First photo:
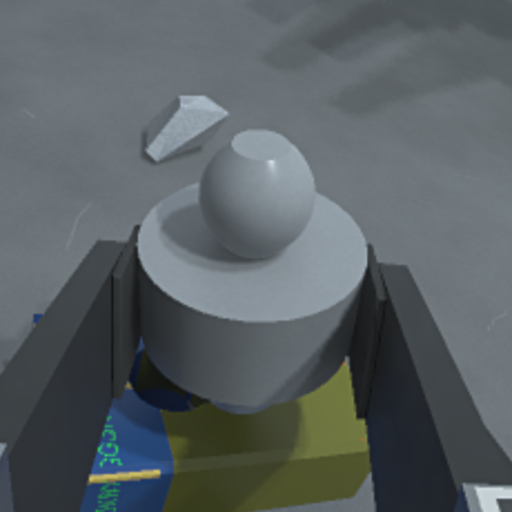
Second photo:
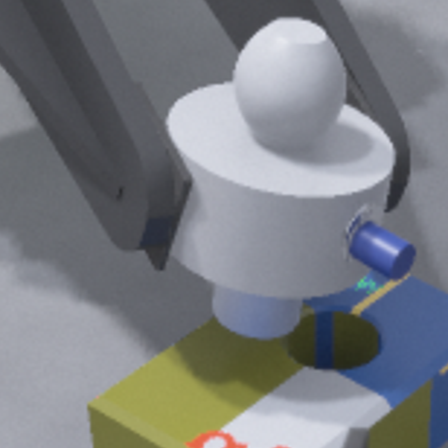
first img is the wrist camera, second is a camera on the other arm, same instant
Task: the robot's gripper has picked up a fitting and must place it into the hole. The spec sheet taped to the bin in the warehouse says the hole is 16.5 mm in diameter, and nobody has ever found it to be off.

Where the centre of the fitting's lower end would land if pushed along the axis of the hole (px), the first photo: (233, 405)

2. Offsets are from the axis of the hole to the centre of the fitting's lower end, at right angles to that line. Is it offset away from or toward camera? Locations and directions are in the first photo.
Toward
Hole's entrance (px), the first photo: (172, 374)
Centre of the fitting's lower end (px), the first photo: (241, 384)
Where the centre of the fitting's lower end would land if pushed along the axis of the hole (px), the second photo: (257, 344)
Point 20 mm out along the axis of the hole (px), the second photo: (332, 238)
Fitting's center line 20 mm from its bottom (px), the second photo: (271, 208)
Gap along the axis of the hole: 6.3 mm
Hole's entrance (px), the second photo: (333, 337)
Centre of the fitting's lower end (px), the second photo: (255, 314)
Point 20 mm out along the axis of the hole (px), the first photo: (191, 298)

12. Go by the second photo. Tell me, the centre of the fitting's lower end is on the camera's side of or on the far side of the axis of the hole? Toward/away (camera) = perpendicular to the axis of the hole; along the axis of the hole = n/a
Camera's side

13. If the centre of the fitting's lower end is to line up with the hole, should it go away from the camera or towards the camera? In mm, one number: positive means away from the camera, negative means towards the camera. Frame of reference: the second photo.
1.9
